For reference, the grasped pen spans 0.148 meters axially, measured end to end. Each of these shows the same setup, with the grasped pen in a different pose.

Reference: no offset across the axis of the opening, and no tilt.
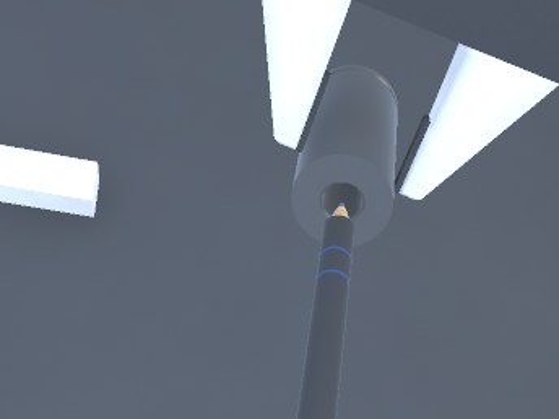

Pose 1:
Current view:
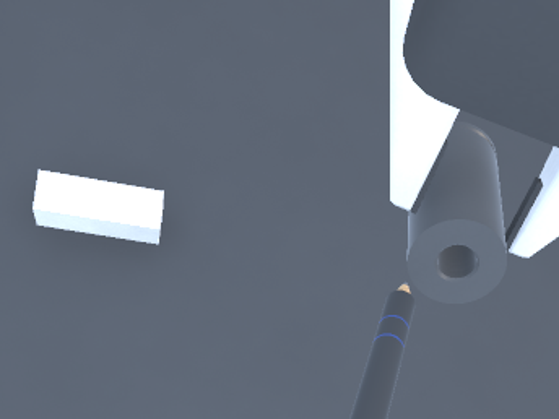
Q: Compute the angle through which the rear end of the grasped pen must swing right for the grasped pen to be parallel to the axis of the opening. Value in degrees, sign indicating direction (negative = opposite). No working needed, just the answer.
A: 6
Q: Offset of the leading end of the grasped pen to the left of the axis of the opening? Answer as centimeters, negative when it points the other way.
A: 1.24
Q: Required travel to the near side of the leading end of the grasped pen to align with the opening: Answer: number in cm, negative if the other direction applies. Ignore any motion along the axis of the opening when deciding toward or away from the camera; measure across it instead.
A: 0.53
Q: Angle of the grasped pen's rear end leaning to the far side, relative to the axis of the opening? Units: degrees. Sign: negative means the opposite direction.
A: -10
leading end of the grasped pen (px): (405, 283)
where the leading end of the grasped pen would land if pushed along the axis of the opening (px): (405, 282)
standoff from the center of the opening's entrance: 0.02 cm

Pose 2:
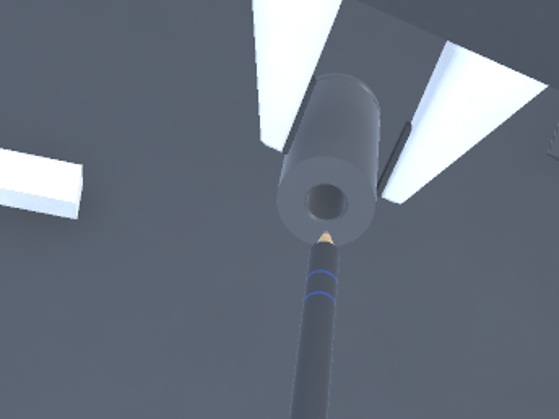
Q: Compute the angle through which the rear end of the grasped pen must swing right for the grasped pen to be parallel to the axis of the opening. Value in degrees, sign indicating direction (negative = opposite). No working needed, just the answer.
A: -1
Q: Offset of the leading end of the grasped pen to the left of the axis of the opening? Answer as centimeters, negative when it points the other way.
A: -0.10
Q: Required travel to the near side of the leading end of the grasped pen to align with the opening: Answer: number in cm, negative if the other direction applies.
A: 0.34
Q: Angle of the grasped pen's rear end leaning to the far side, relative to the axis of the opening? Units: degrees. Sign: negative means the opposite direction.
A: -2
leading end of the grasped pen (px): (326, 231)
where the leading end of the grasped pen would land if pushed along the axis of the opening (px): (328, 216)
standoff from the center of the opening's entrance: 0.69 cm
